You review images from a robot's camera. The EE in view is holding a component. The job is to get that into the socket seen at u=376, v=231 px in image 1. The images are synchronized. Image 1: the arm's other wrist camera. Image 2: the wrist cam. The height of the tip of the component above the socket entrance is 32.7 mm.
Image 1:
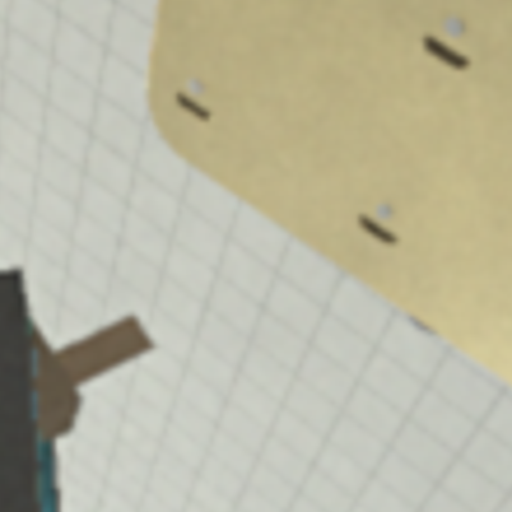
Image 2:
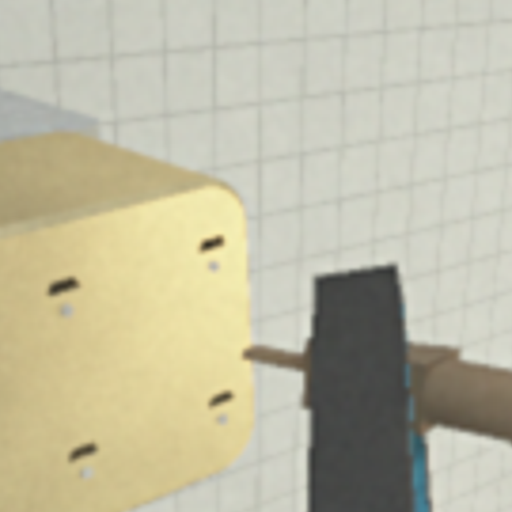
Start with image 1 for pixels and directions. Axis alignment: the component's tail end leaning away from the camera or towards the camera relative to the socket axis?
Away

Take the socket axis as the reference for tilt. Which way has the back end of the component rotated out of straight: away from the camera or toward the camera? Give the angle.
Away from the camera, 7°

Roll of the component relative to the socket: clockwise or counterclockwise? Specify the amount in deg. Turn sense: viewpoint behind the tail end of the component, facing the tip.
Can't tell exactly from this view: probably between 23 degrees clockwise and 5 degrees counterclockwise. I'd look again from closer, or from another side.

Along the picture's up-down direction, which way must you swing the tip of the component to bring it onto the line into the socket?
Upward

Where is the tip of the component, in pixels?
[143, 332]

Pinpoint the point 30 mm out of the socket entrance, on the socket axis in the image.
[221, 383]

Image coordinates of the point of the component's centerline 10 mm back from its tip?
[68, 369]

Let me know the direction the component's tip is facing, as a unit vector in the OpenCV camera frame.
[0.87, -0.45, 0.22]

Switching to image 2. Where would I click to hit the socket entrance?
[63, 286]

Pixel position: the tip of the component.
[250, 351]

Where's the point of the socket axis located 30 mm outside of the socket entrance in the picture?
[182, 342]

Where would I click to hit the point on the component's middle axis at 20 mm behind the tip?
[373, 376]

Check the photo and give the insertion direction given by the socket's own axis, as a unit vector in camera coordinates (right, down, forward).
[-0.69, -0.35, 0.63]

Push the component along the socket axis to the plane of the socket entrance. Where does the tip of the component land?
[118, 291]

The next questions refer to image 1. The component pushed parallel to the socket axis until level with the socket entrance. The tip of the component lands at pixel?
[318, 170]

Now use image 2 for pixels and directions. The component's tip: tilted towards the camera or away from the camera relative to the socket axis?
Towards

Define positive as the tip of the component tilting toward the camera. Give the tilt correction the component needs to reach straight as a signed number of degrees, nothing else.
-13
